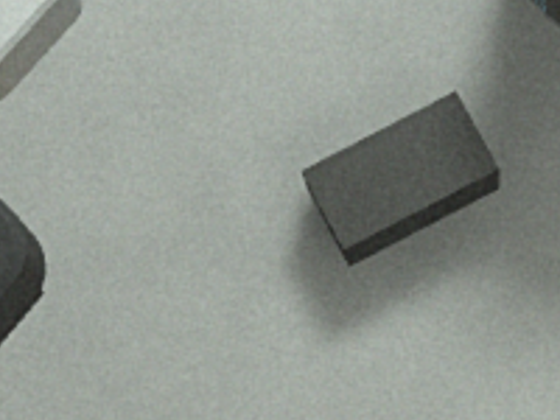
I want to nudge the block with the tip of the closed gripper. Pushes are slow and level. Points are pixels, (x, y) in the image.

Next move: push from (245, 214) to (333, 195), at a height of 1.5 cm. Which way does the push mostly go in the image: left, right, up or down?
right

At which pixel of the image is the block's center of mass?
(401, 179)

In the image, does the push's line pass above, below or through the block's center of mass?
Through it

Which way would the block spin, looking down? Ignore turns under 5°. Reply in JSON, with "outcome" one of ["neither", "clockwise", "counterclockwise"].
{"outcome": "neither"}
